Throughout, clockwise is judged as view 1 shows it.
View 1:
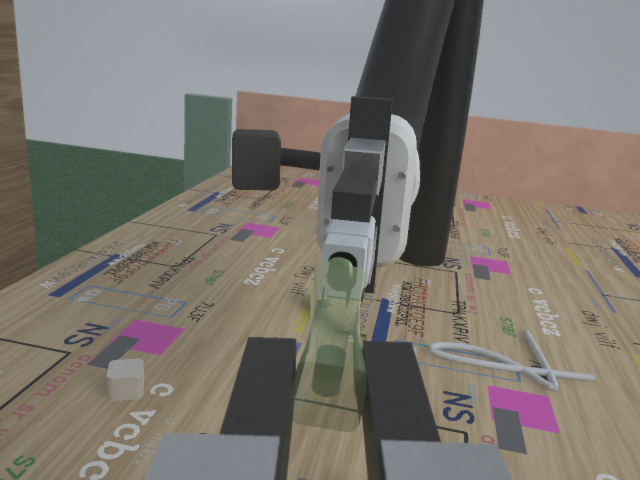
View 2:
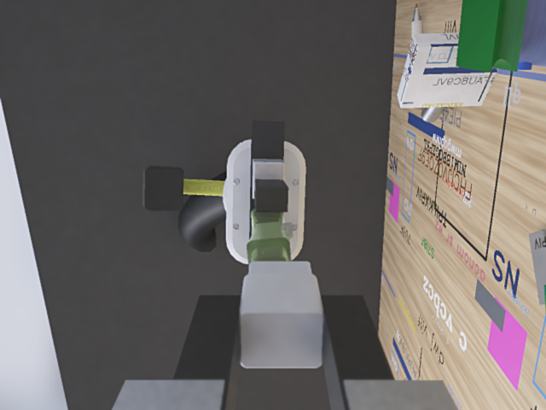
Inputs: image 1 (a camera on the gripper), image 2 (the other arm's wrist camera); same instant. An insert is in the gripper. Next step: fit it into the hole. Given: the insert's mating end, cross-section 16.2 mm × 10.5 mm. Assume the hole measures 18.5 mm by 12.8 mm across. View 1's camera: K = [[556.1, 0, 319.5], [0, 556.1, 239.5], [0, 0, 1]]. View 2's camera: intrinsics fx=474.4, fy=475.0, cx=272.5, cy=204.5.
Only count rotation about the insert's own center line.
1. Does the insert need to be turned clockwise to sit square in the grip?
No
